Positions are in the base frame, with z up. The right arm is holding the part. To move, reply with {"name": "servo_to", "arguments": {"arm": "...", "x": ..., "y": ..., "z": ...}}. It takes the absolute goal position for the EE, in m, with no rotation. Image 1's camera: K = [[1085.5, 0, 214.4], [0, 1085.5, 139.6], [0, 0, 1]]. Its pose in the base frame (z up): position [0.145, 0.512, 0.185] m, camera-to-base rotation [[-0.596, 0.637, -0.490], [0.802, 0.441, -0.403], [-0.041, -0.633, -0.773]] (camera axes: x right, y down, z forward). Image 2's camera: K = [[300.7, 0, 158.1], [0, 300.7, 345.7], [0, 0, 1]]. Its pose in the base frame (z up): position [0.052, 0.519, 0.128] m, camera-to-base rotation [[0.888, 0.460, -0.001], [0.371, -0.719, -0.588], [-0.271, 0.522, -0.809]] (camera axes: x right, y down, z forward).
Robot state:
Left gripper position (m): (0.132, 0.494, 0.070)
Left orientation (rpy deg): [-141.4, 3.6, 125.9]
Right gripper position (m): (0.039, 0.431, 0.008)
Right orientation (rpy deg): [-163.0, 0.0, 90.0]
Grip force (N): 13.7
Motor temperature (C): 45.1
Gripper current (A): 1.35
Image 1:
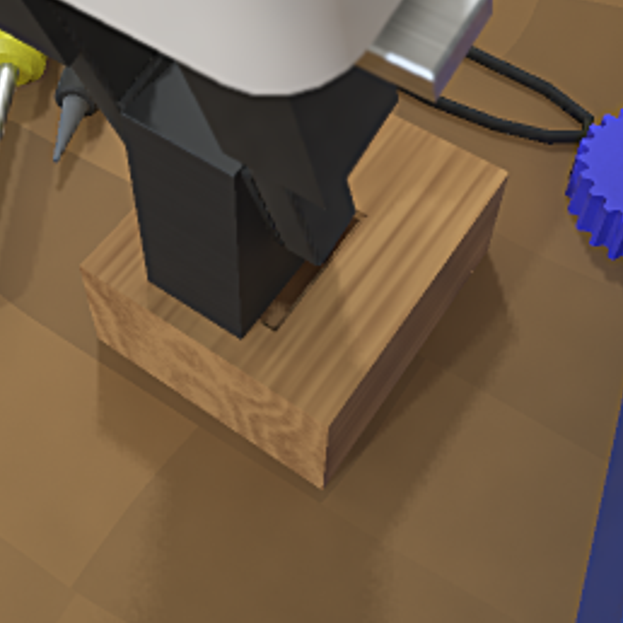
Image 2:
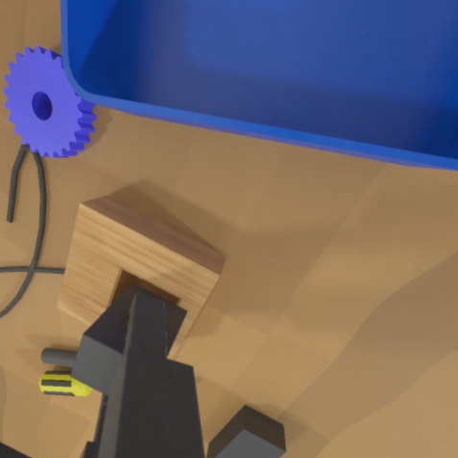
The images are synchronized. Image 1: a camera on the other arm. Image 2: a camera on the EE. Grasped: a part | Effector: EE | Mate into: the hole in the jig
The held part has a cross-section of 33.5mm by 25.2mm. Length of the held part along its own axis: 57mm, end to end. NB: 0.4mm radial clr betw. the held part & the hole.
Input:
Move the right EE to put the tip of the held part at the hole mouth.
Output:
{"name": "servo_to", "arguments": {"arm": "right", "x": 0.032, "y": 0.434, "z": 0.008}}

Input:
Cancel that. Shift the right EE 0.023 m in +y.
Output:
{"name": "servo_to", "arguments": {"arm": "right", "x": 0.039, "y": 0.454, "z": 0.008}}
